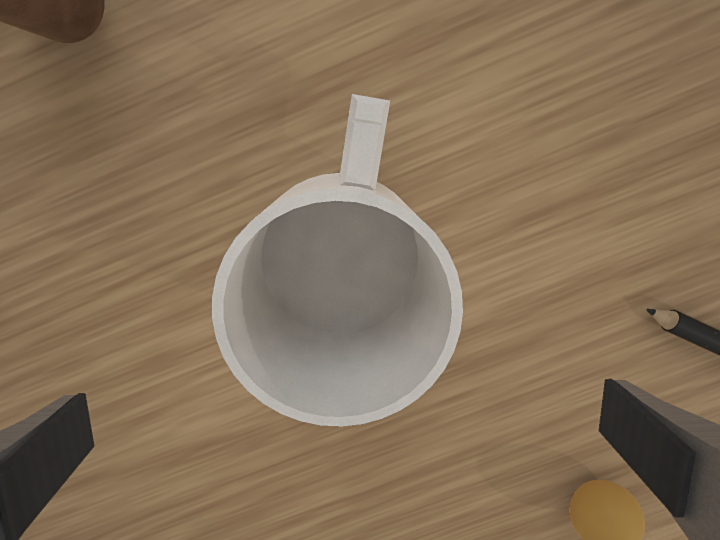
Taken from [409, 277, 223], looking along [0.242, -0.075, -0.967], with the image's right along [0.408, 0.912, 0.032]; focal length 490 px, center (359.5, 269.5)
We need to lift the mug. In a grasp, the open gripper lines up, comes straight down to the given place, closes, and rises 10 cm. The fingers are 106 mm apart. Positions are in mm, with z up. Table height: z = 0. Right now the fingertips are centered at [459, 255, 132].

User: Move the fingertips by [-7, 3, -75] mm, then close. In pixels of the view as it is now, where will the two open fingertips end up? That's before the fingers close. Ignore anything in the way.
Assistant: [194, 281] and [495, 275]

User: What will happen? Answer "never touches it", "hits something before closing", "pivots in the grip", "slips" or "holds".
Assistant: holds

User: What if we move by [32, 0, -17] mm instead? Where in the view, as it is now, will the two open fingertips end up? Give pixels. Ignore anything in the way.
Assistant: [192, 482] and [601, 468]

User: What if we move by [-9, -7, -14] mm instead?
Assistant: [74, 365] and [530, 353]
